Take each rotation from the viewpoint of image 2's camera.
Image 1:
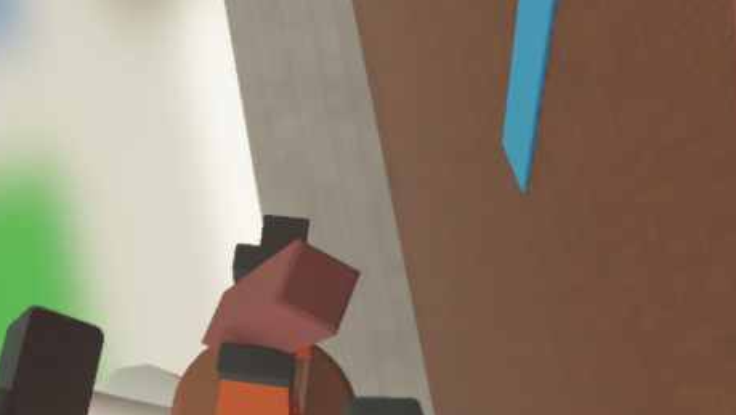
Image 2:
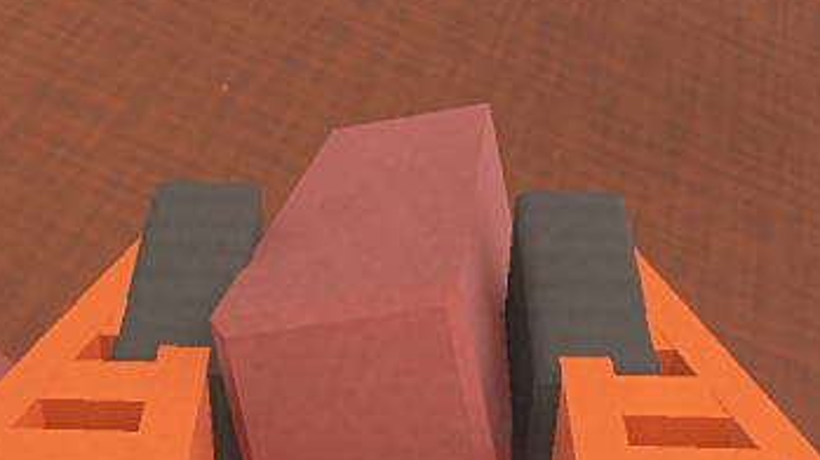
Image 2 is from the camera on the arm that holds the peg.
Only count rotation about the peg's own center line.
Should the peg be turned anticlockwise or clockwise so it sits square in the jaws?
Clockwise
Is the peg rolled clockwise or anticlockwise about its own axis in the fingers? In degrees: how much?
Anticlockwise, 13 degrees
